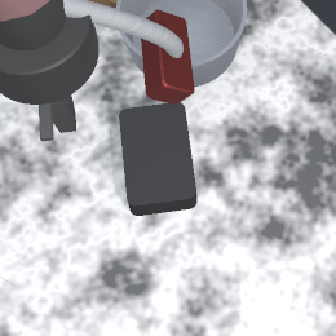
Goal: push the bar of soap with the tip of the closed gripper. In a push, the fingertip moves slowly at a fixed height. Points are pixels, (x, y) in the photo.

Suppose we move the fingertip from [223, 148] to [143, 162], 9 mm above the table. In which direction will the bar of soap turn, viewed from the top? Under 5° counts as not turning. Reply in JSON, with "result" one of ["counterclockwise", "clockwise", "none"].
{"result": "none"}
